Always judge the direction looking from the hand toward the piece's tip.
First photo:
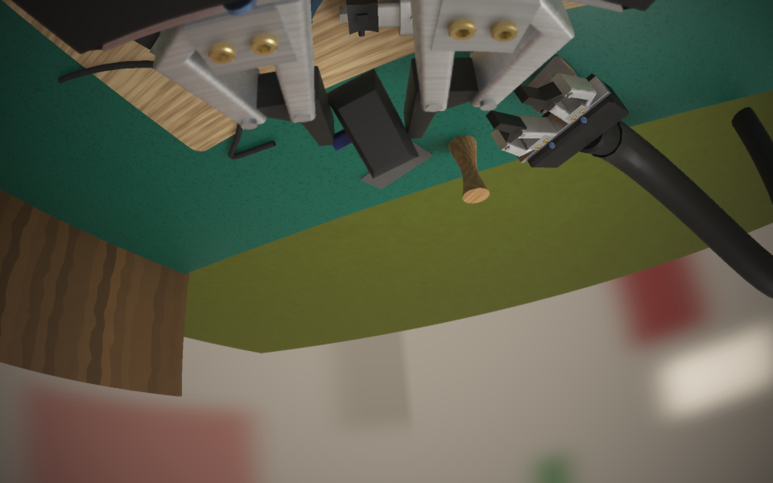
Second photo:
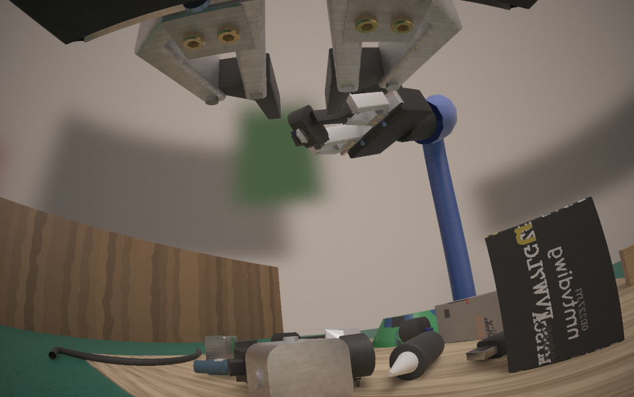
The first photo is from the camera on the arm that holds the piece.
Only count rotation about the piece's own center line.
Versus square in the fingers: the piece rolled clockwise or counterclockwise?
Counterclockwise
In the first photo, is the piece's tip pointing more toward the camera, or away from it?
Away
